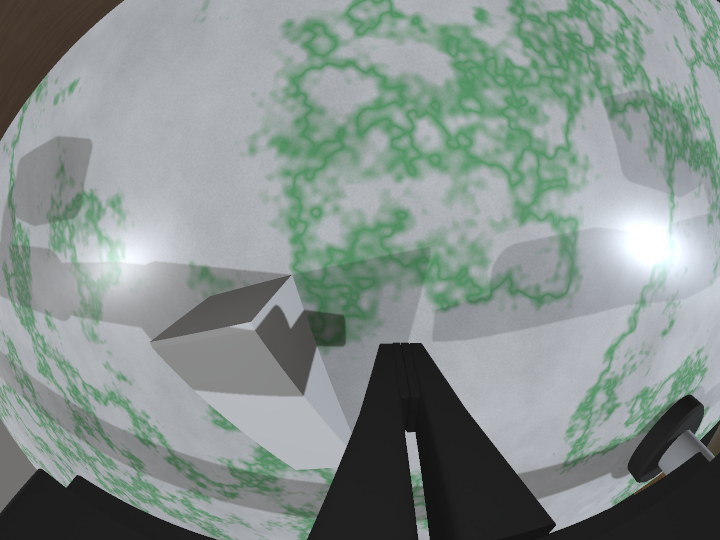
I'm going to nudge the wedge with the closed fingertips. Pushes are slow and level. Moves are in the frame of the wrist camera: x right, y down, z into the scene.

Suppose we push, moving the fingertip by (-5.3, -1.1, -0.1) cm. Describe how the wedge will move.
It slides, and turns counterclockwise by about 30° (seen from above).

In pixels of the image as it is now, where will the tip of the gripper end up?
(238, 323)
